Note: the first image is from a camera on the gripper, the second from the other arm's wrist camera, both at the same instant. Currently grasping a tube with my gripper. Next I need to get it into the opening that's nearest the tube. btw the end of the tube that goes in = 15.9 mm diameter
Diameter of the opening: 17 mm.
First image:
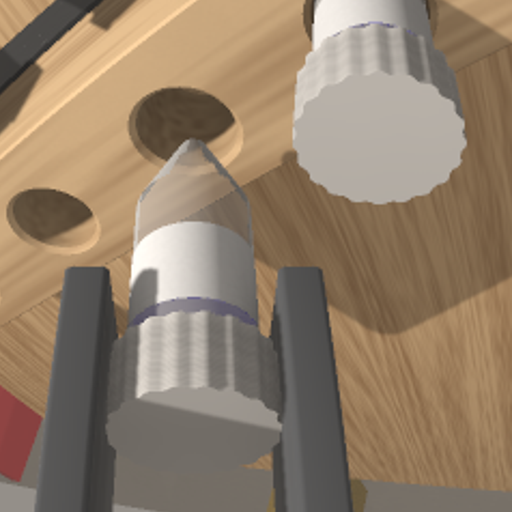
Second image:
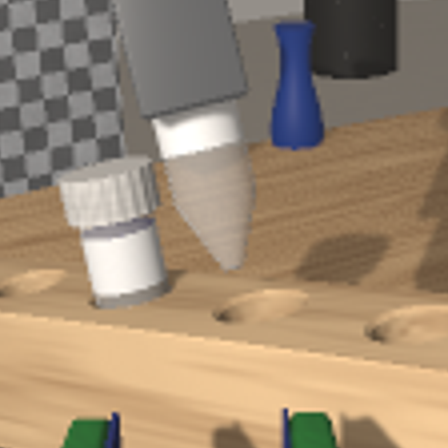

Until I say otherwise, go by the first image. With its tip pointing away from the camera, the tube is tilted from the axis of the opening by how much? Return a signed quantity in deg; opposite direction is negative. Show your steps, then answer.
Tip at (193, 149)
30 mm back along its center line: (193, 300)
If it were straight, that would be at (160, 306)
The difference has a component of 10.2 px towards the camera
At about 4.63 px/mm, that's 10.2 / 4.63 = 2.2 mm
Its tail end leans asin(2.2 / 30) = 4° that way, so its tip points away from the camera
So: 4

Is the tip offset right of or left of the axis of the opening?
Right

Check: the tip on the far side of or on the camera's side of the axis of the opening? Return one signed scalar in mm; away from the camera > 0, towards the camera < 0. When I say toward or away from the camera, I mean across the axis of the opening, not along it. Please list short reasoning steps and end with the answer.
The first image: tip at (193, 149), opening at (185, 133)
The second image: tip at (233, 268), opening at (260, 305)
Let g be the gap along the axis, d the offset away from the first image's camera, and s the offset to the right in the first image
s ≈ 1.8 mm
In the first image it looks 2.1 mm out along the axis: 0.66 g + 0.75 d - 0.01 s = 2.1
In the second image it looks 8.1 mm out along the axis: 0.95 g - 0.04 d + 0.3 s = 8.1
Solving: g = 7.8 mm, d = -4.0 mm
So: -4.0

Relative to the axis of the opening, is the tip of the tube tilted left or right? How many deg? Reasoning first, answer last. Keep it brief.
Tip at (193, 149)
30 mm back along its center line: (193, 300)
If it were straight, that would be at (160, 306)
The difference has a component of 30.2 px right
At about 7.93 px/mm, that's 30.2 / 7.93 = 3.8 mm
Its tail end leans asin(3.8 / 30) = 7° that way, so its tip points left
So: Left, 7°
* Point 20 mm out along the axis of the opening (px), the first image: (165, 221)
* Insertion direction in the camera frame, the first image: [0.14, -0.82, 0.55]
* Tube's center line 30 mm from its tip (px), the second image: (196, 117)
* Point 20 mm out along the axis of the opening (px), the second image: (242, 207)
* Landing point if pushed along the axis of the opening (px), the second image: (241, 305)
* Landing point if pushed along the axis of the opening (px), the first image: (200, 117)

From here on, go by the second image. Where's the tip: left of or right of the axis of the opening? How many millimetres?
Left, 3.7 mm

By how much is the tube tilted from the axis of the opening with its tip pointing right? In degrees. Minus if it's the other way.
3

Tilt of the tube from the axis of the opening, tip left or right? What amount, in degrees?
Right, 3°
